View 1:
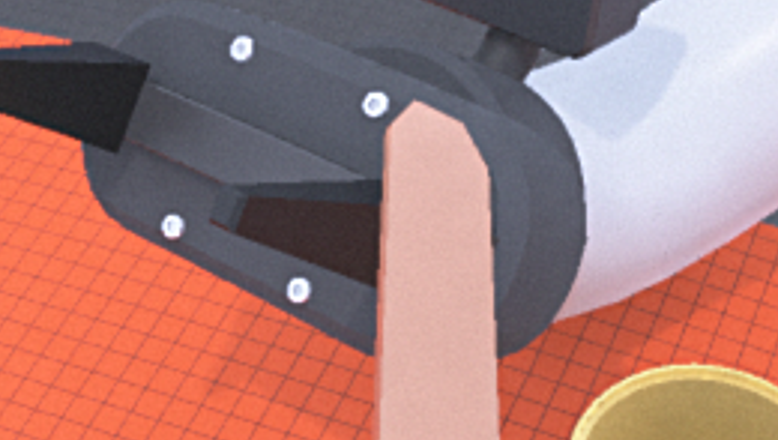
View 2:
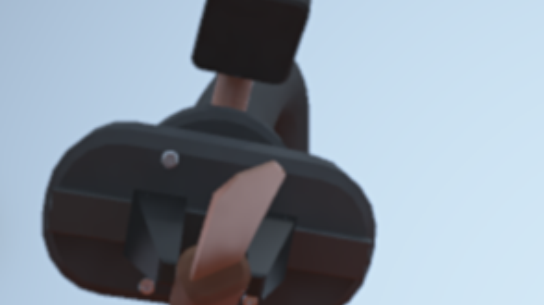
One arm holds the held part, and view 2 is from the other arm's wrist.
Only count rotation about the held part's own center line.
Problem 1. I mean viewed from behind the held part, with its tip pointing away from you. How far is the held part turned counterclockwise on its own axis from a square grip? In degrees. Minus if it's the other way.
-31
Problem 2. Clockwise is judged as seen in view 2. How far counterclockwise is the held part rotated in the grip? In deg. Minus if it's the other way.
31
